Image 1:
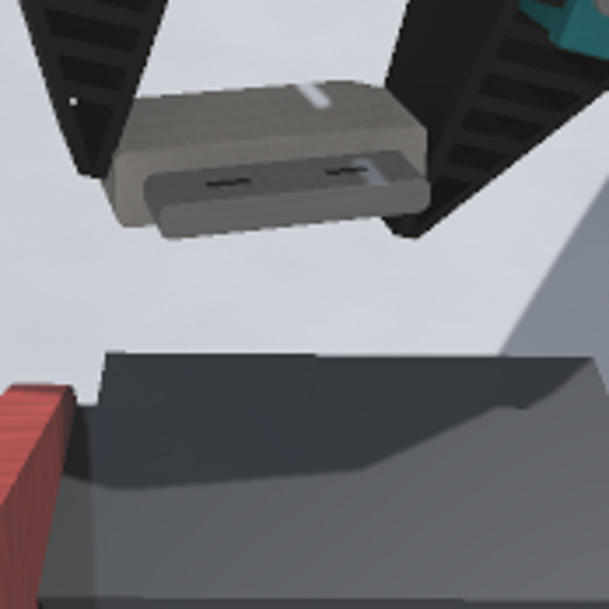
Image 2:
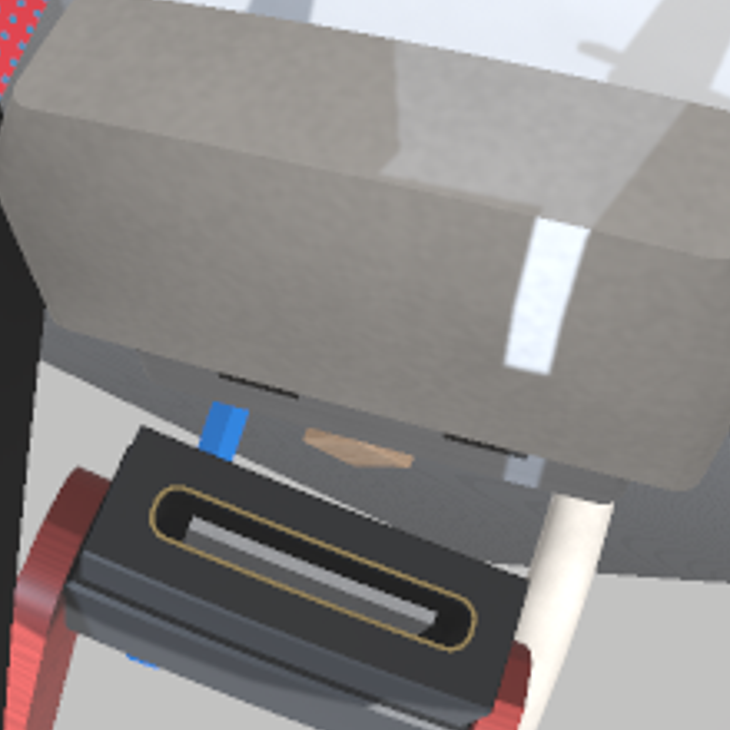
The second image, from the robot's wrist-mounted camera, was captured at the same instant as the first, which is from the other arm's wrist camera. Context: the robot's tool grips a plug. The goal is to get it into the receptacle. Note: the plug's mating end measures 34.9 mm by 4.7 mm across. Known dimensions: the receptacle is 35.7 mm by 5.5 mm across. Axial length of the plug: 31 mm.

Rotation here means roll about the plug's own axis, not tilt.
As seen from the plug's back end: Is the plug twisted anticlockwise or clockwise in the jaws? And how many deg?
17.6° clockwise
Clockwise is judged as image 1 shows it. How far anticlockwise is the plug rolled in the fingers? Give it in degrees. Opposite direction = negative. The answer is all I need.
+17.6
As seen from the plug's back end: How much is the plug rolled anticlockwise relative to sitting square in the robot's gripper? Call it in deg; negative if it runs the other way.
-17.6
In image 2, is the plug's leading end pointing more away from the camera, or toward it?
away
